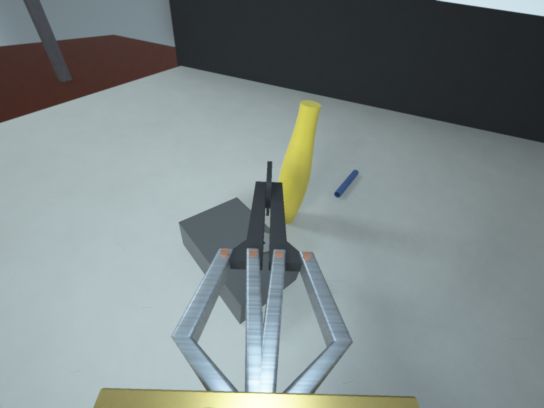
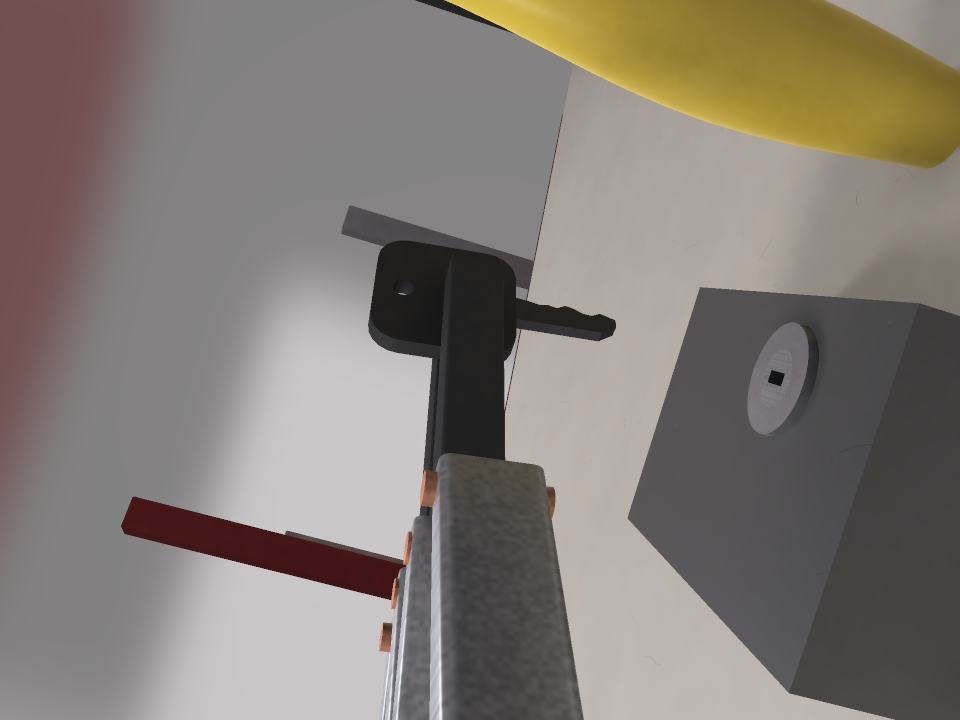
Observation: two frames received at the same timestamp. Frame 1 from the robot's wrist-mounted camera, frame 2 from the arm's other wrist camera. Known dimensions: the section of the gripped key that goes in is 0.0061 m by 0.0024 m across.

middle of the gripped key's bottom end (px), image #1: x=267, y=215
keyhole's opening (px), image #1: x=262, y=241
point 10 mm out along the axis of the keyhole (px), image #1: x=263, y=234
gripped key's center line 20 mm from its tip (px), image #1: x=268, y=197
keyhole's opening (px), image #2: x=776, y=378
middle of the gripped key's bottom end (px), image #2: x=613, y=328
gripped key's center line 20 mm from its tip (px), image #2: x=512, y=311
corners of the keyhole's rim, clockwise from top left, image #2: x=771, y=369, x=785, y=373, x=781, y=386, x=767, y=382
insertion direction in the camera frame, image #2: [0.95, 0.27, 0.12]
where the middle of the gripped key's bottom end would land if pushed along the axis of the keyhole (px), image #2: x=779, y=377
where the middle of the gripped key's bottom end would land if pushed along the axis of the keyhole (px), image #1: x=263, y=242

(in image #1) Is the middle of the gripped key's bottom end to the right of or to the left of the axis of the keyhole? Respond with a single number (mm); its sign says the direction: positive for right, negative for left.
1

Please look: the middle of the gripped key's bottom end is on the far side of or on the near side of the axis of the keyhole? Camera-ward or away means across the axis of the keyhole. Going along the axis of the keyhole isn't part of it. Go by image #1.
near side

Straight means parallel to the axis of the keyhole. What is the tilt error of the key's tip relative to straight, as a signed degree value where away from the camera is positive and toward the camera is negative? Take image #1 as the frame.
+6.1°

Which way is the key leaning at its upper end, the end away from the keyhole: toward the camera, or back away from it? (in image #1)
Toward the camera

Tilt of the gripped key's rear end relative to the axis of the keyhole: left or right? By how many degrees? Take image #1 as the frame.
4.0 degrees left

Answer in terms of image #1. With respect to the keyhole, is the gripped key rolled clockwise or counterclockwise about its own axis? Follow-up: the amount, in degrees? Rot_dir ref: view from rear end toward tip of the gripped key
41.8 degrees clockwise

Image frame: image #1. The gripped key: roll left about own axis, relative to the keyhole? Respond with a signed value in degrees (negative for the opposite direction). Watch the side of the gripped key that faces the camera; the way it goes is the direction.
41.8
